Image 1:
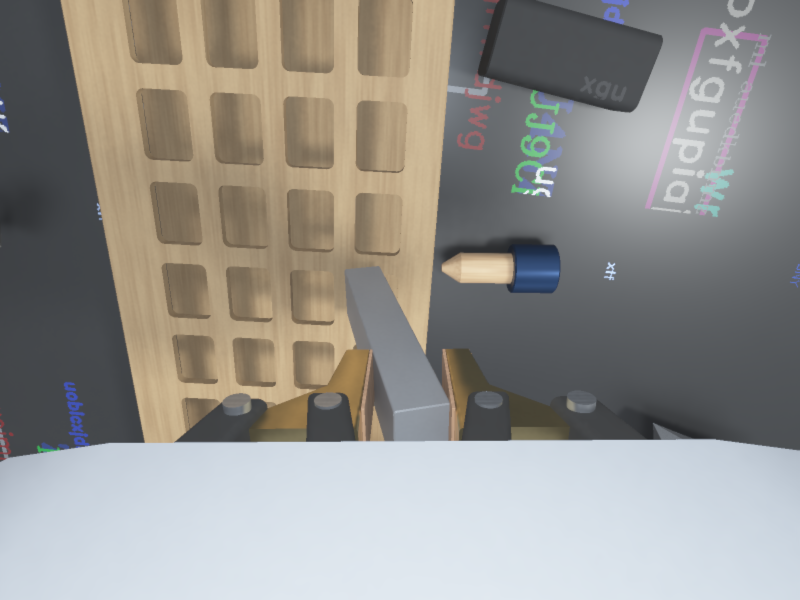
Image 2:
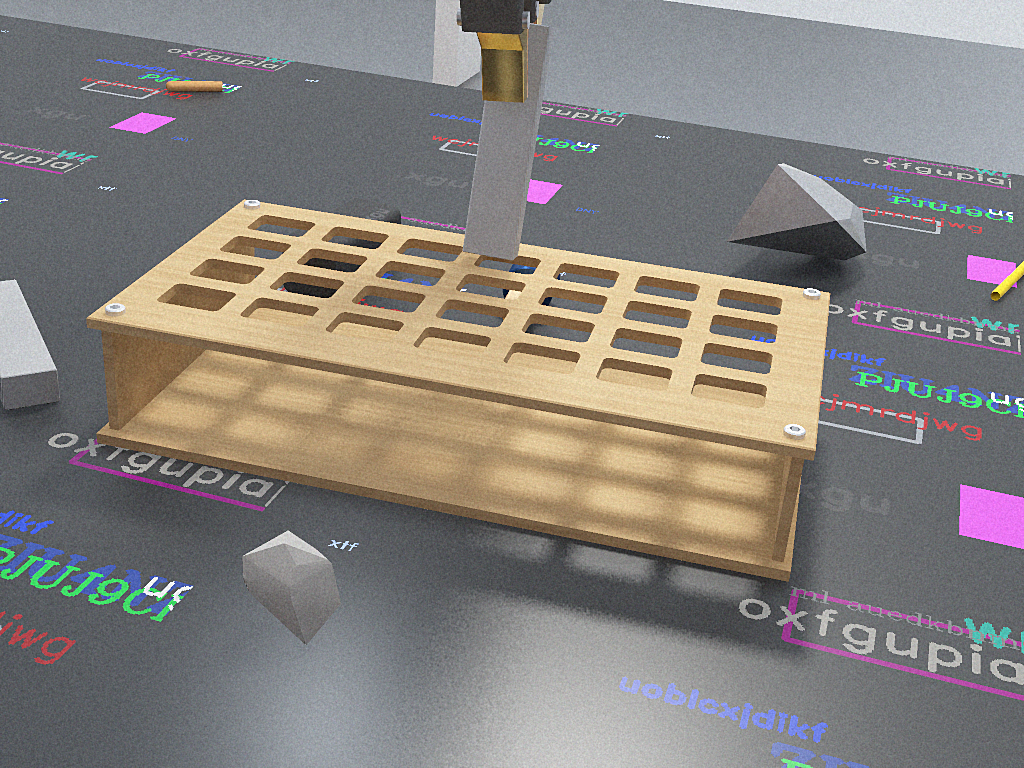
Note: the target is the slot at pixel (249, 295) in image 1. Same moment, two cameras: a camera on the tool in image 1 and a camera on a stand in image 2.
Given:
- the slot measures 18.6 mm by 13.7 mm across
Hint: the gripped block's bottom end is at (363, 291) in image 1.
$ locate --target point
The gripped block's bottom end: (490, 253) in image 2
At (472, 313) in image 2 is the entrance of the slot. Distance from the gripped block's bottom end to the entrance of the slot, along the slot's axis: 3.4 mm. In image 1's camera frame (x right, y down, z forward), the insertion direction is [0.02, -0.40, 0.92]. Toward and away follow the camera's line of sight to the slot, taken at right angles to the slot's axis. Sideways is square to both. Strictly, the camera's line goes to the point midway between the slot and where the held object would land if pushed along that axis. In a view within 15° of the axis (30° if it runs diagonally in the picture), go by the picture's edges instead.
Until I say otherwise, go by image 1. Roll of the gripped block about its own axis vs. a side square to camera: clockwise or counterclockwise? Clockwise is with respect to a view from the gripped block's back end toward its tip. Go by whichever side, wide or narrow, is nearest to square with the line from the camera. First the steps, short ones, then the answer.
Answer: Across its tip, its midline runs from (345, 292) to (380, 289)
Square to the camera, that would run from (346, 297) to (379, 284)
So it's rolled about 17° clockwise
=> Clockwise

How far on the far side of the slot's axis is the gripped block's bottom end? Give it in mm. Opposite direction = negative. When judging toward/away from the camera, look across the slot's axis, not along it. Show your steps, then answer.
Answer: Image 1: tip at (363, 291), slot at (249, 295)
Image 2: tip at (490, 253), slot at (472, 313)
Let g be the gap along the axis, d the offset away from image 1's camera, and s the offset to the right in image 1
s ≈ 30.7 mm
In image 1 it looks -20.5 mm out along the axis: 0.48 g + 0.86 d - 0.17 s = -20.5
In image 2 it looks 18.2 mm out along the axis: 0.91 g - 0.26 d + 0.33 s = 18.2
Solving: g = 3.3 mm, d = -19.6 mm
=> -19.6

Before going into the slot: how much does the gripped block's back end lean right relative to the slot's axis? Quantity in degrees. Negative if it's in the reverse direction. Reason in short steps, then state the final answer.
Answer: Tip at (363, 291)
50 mm back along its center line: (400, 384)
If it were straight, that would be at (344, 379)
The difference has a component of 52.3 px right
At about 4.56 px/mm, that's 52.3 / 4.56 = 11.5 mm
Its back end leans asin(11.5 / 50) = 13° that way, so its tip points left
=> 13

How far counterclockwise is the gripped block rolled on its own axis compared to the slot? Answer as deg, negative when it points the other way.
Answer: 4
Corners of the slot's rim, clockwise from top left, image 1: (225, 265), (269, 268), (272, 322), (230, 320)
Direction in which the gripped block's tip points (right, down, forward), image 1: [-0.22, -0.43, 0.88]
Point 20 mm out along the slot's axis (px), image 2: (476, 246)
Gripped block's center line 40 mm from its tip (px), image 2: (510, 121)
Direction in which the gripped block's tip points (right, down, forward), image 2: [-0.16, 0.96, 0.25]
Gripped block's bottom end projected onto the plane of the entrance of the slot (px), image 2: (489, 264)
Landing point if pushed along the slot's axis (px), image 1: (364, 287)
